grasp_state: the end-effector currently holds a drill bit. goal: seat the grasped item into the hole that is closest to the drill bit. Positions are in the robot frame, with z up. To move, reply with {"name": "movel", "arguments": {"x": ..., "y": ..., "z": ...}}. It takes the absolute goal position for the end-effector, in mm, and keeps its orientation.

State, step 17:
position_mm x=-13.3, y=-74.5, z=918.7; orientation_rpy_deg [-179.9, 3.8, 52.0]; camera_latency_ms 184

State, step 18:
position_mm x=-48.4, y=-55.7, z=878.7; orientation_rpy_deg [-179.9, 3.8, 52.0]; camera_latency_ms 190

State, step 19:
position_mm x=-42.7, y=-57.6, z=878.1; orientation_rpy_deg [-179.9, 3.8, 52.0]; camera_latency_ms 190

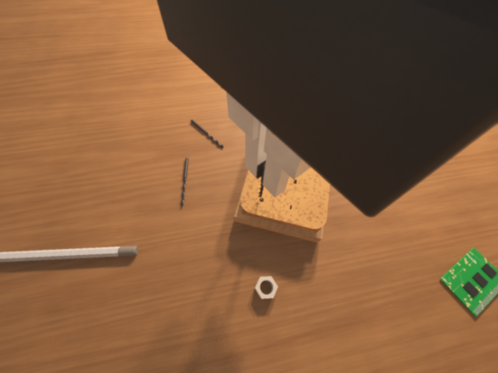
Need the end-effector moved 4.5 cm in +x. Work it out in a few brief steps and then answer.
Now at x=-42.7, y=-57.6, z=878.1
Move by x=45.0, y=0.0, z=0.0
x: -42.7 + 45.0 = 2.3
y: -57.6 + 0.0 = -57.6
z: 878.1 + 0.0 = 878.1
Answer: {"name": "movel", "arguments": {"x": 2.3, "y": -57.6, "z": 878.1}}
